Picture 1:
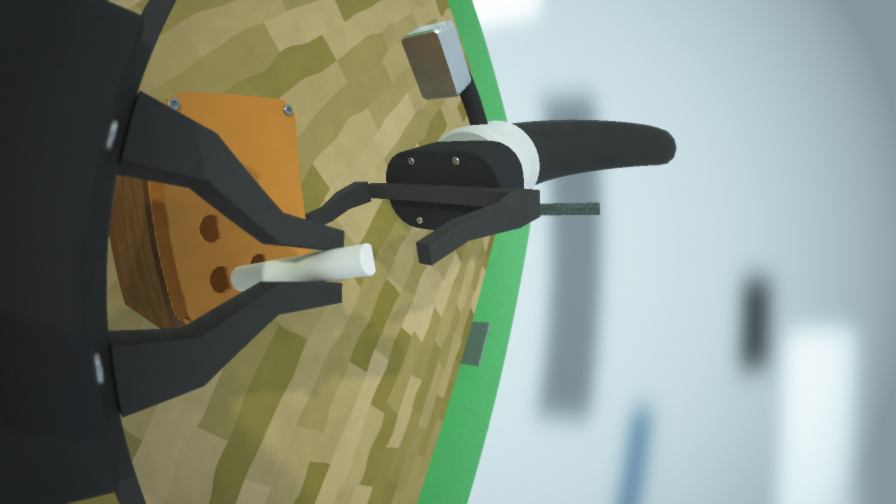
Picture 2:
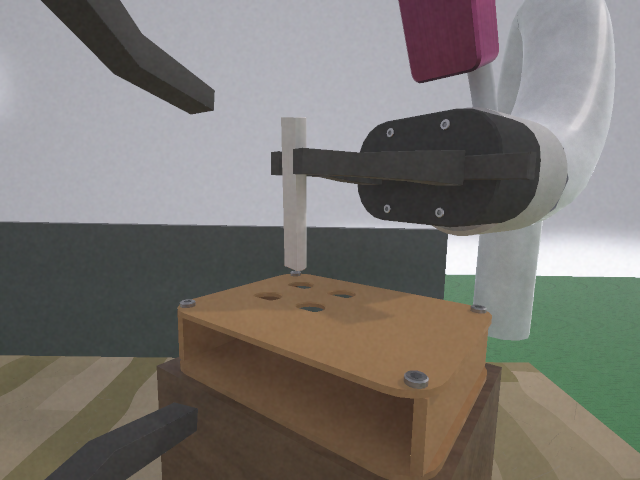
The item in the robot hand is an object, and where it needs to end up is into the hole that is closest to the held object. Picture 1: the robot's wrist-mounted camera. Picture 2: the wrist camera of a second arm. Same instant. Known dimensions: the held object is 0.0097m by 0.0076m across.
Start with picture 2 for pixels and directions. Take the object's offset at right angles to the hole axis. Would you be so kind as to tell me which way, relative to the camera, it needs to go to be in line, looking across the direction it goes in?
Away from the camera

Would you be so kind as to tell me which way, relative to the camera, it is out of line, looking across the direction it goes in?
Toward the camera

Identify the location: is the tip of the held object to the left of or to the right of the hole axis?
Left

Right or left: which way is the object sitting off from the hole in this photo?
left

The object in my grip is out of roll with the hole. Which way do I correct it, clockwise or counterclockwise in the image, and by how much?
Counterclockwise, by 7°.

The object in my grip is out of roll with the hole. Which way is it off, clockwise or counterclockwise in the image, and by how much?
Clockwise, by 7°.

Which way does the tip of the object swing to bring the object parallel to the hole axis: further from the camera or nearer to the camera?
Nearer

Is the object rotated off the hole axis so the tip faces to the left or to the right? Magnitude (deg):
Right, 1°

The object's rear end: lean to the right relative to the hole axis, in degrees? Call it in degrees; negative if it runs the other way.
-1
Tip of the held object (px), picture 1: (239, 279)
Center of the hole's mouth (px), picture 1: (221, 279)
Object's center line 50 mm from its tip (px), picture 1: (337, 264)
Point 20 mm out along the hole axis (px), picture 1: (246, 283)
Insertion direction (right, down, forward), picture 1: [-0.91, -0.01, 0.41]
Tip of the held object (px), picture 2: (295, 266)
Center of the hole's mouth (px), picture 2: (301, 285)
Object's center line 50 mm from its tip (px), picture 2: (293, 148)
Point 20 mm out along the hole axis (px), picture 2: (301, 240)
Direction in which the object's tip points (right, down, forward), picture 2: [-0.01, 0.94, 0.34]
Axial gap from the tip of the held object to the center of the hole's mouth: 9 mm
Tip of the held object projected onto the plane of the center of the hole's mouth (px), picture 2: (295, 286)
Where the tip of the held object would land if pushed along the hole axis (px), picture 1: (229, 277)
